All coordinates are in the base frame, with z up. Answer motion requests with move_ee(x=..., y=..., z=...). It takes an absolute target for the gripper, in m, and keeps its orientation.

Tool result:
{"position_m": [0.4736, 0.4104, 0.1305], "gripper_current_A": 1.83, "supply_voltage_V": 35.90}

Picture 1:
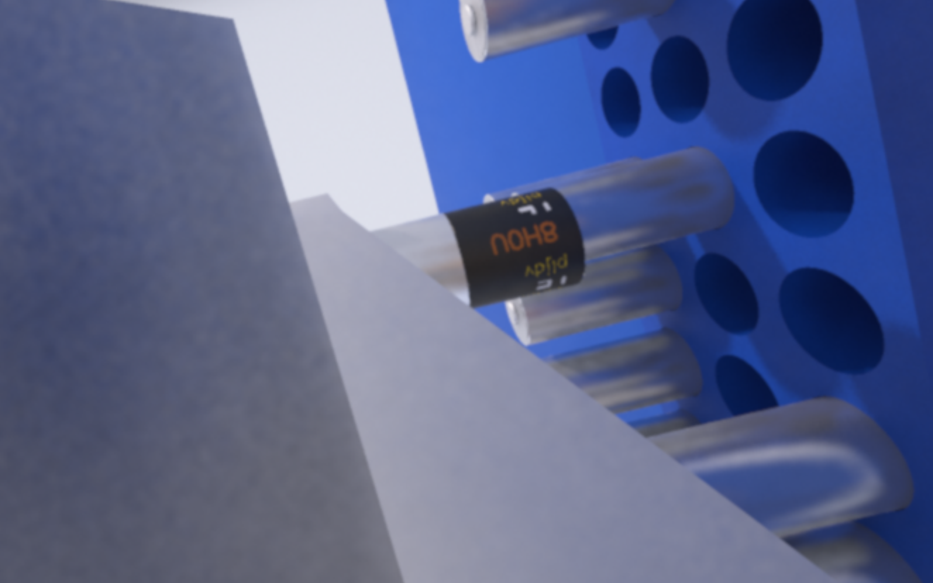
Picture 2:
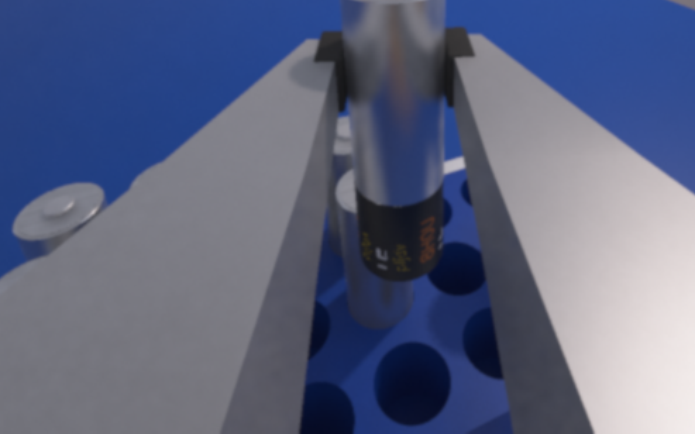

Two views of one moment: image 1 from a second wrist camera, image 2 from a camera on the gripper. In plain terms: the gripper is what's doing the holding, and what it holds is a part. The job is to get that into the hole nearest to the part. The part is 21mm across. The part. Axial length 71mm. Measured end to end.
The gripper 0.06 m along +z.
move_ee(x=0.4736, y=0.4104, z=0.1905)

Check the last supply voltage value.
35.90 V

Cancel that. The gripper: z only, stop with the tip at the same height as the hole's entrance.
move_ee(x=0.4736, y=0.4104, z=0.0864)
